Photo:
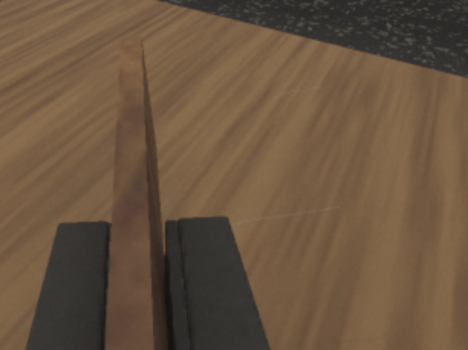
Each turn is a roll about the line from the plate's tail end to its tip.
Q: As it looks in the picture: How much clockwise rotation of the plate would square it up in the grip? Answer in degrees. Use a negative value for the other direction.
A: 6
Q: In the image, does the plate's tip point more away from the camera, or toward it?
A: away
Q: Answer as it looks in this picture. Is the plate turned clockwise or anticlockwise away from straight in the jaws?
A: anticlockwise
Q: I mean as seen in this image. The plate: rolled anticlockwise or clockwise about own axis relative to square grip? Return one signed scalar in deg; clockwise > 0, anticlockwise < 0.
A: -6
